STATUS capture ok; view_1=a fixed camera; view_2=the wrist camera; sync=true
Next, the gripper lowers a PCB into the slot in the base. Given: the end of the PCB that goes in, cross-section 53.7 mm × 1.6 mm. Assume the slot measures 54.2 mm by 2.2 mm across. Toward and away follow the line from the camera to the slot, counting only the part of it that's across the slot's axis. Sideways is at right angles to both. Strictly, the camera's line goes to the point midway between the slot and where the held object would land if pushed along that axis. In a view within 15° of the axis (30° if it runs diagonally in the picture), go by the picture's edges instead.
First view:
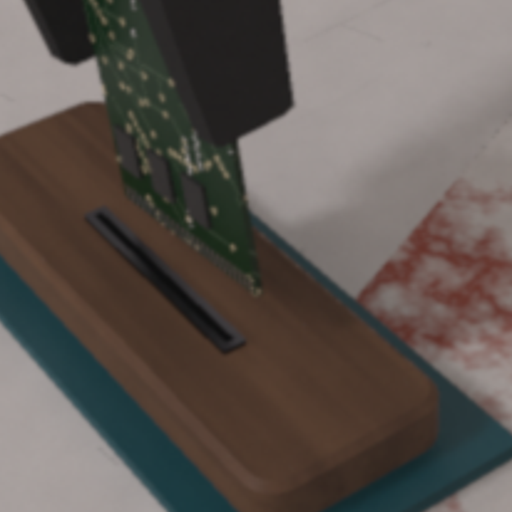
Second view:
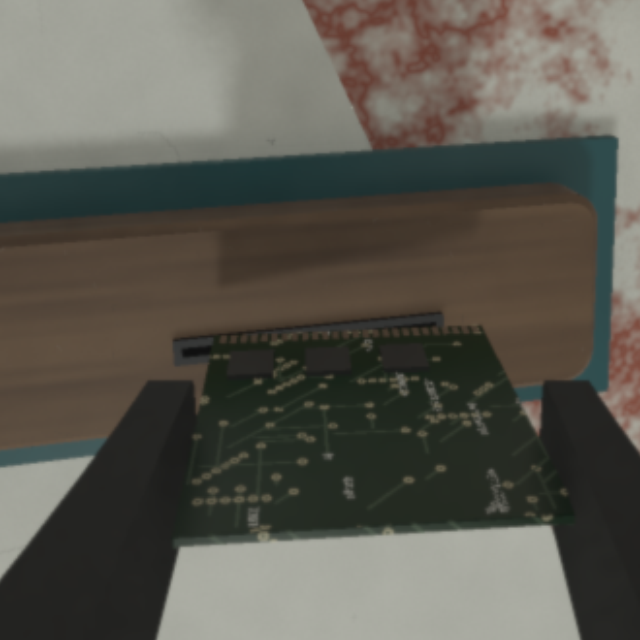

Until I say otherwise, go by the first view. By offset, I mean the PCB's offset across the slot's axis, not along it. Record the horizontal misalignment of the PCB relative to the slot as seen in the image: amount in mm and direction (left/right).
7 mm right

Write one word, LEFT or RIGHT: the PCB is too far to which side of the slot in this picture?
RIGHT

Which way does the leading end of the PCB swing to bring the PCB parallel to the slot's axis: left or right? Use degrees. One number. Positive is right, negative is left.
-3

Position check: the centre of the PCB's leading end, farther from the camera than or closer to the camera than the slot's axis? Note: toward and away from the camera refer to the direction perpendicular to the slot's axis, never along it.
closer

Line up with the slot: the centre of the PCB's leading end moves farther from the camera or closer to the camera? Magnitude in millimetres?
3 mm farther

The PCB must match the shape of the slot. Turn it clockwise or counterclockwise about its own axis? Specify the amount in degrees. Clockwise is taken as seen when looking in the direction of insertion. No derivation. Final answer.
1° counterclockwise

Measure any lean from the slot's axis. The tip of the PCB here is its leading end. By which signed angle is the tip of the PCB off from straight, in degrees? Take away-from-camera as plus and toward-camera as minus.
-7°

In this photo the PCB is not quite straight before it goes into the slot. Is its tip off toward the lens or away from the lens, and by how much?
Toward the lens, 7°
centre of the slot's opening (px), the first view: (160, 273)
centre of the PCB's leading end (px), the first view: (190, 243)
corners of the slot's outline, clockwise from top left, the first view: (93, 215), (102, 212), (234, 338), (225, 342)
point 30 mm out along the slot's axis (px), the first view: (145, 159)
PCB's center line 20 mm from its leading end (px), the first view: (174, 160)
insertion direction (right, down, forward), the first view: [0.03, 0.76, 0.64]
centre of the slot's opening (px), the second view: (312, 339)
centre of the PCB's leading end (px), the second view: (349, 333)
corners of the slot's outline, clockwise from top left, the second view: (182, 348), (435, 321), (435, 331), (183, 358)
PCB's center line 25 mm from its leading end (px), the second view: (357, 391)
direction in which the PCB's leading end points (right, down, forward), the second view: [-0.08, -0.21, 0.97]
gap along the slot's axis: 10 mm
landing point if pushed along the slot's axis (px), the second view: (340, 315)
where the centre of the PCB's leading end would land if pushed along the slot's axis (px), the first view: (194, 279)

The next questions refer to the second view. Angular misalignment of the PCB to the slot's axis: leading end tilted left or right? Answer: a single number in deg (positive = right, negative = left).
7

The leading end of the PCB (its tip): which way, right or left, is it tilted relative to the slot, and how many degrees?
Right, 7°

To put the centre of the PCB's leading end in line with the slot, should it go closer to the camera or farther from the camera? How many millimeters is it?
2 mm farther

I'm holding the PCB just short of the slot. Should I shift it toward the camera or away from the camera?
I should shift it away from the camera.
